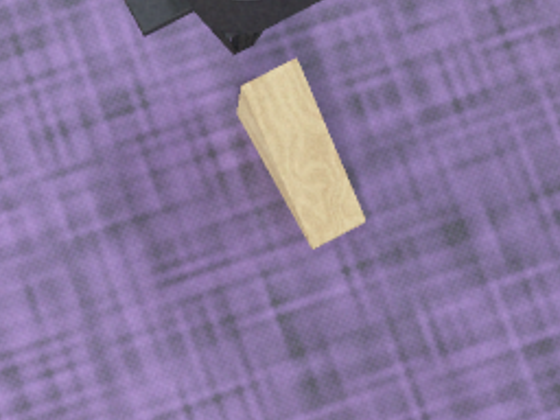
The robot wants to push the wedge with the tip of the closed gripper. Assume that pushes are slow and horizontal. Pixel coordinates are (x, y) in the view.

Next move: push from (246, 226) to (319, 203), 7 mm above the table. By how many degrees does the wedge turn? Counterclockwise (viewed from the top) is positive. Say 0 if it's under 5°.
24
